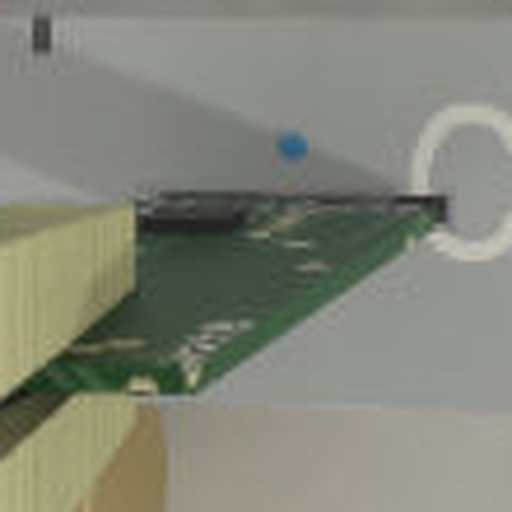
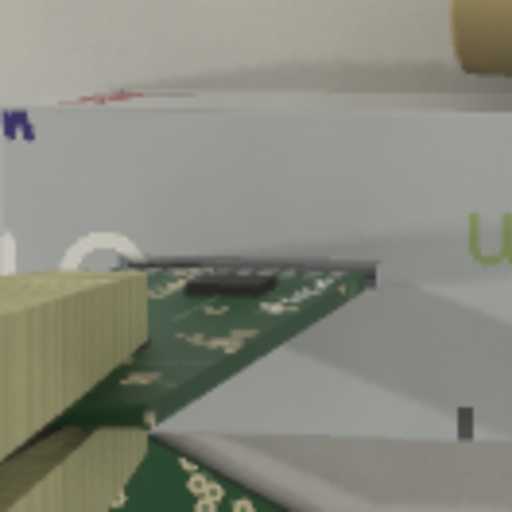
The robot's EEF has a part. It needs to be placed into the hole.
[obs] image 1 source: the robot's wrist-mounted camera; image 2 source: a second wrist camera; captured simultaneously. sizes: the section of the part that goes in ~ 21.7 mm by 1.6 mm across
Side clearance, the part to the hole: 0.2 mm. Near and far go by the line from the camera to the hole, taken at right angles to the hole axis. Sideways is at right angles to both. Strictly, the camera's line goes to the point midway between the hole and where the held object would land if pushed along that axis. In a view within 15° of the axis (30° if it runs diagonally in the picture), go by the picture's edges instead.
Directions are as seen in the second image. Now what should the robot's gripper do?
It's lined up and straight, so slide it straight in.
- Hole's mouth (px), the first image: [294, 207]
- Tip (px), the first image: [286, 213]
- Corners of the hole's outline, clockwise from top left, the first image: [145, 190], [444, 197], [444, 225], [145, 217]
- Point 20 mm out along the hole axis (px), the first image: [211, 251]
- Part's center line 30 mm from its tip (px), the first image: [152, 285]
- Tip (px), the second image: [241, 278]
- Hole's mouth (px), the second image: [249, 276]
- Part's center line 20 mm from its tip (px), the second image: [167, 315]
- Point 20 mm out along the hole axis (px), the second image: [177, 312]
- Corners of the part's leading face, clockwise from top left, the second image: [119, 266], [365, 271], [365, 290], [119, 284]
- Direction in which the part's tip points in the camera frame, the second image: [0.15, 0.00, 0.99]
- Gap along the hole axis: 2.2 mm
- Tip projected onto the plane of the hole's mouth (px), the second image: [248, 274]
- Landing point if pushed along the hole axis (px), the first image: [294, 209]

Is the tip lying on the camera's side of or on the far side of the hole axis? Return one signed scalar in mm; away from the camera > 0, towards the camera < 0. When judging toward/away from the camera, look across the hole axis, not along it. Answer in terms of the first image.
0.0
